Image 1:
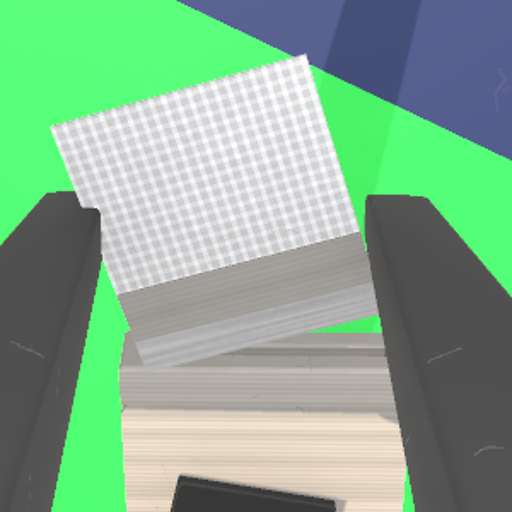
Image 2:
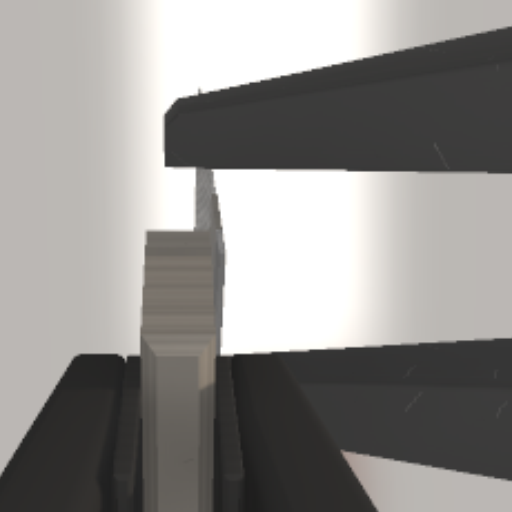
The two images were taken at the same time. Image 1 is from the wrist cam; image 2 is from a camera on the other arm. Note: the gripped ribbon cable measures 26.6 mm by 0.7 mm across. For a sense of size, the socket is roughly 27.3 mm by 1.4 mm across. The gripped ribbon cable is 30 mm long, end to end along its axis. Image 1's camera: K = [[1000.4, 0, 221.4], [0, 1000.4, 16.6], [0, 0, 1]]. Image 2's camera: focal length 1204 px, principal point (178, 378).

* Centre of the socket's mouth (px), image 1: (264, 349)
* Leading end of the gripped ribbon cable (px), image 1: (264, 341)
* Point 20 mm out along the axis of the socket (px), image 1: (266, 196)
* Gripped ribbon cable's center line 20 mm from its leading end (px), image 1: (207, 179)
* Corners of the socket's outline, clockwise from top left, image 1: (145, 344), (385, 345), (386, 354), (143, 352)
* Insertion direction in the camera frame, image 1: [0.01, 0.93, 0.37]
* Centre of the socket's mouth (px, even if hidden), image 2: (178, 363)
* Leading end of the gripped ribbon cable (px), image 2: (218, 339)
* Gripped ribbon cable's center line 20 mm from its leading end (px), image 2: (203, 224)
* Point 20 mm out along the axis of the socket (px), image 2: (178, 282)
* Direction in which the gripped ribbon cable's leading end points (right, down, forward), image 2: [0.07, 0.75, -0.66]
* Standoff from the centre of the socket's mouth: 4.9 mm
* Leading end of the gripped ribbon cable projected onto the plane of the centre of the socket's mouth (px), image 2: (219, 361)
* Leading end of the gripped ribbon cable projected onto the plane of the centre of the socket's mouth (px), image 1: (263, 378)

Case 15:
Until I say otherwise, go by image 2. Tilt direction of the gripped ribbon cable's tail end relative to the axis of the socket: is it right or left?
Left

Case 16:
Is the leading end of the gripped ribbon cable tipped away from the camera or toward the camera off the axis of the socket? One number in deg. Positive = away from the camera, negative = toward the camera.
17

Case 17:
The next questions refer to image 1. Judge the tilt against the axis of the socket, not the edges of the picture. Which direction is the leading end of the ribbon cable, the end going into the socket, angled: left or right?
right

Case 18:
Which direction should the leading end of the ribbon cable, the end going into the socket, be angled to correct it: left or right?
left
